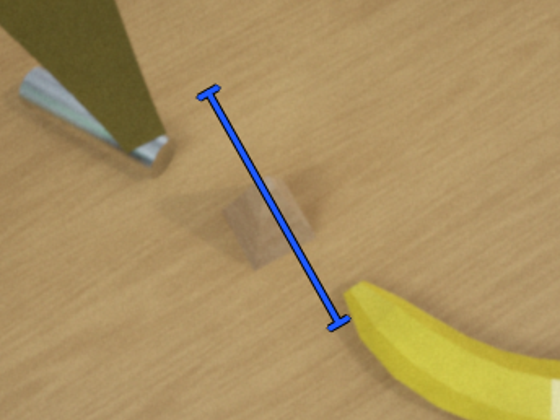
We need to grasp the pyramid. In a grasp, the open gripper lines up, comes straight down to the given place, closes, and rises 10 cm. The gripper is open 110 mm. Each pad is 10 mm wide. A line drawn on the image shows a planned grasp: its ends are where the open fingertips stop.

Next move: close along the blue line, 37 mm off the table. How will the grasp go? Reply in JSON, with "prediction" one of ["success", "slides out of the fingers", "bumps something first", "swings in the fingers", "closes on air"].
{"prediction": "success"}
